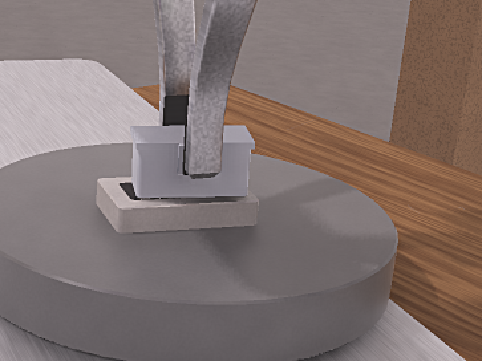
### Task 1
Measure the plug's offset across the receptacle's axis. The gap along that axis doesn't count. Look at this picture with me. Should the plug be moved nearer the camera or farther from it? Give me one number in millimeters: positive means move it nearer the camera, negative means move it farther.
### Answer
-3 mm
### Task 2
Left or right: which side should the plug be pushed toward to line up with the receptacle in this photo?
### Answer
left
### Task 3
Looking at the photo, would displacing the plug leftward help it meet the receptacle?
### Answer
Yes
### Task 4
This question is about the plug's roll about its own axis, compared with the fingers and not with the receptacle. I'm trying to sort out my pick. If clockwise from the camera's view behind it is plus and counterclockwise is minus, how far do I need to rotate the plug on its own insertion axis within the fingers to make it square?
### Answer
-10°
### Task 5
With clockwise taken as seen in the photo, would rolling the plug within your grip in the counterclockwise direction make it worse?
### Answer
No
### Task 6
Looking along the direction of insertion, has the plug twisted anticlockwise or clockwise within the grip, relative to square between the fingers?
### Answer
clockwise
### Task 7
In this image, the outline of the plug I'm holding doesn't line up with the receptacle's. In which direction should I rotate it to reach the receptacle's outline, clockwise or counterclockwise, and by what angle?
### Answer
Counterclockwise, 10°.
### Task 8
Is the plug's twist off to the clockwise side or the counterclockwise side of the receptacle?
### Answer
clockwise
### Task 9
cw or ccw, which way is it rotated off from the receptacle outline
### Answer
cw
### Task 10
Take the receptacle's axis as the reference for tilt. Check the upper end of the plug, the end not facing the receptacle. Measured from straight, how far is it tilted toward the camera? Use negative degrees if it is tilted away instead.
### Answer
2°
